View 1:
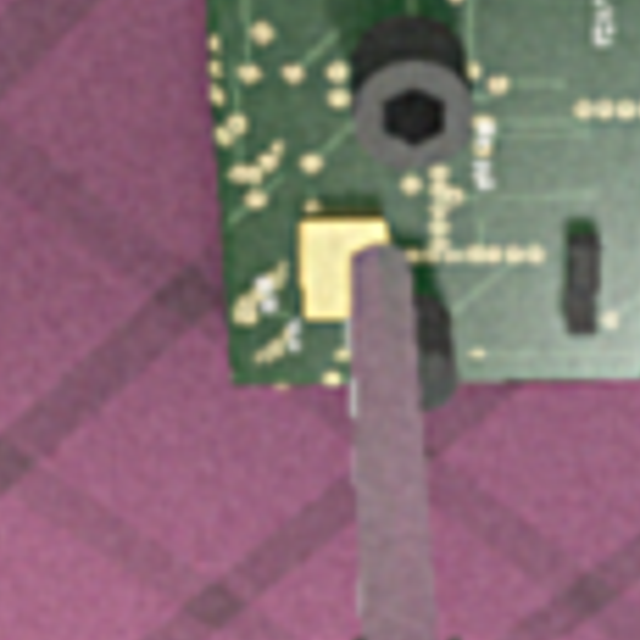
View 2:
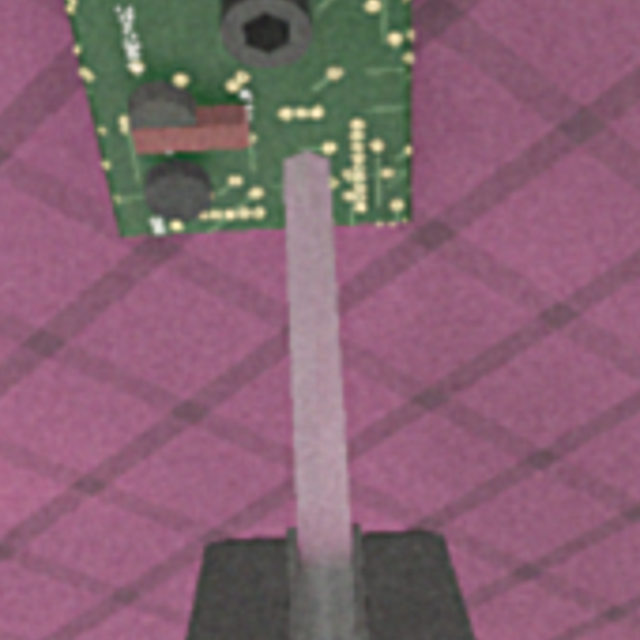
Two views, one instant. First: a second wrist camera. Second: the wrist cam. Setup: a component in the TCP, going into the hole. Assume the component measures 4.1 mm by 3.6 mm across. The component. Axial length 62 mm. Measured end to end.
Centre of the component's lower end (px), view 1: (377, 266)
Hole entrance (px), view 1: (414, 117)
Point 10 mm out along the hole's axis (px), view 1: (421, 206)
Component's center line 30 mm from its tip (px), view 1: (398, 622)
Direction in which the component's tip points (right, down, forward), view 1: [-0.09, -0.69, 0.72]
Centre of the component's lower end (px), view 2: (306, 167)
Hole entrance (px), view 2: (266, 33)
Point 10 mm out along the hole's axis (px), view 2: (269, 117)
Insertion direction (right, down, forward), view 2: [-0.08, -0.85, 0.52]
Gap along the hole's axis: 15.9 mm
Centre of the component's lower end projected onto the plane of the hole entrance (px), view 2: (299, 30)
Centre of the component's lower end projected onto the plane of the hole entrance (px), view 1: (369, 120)
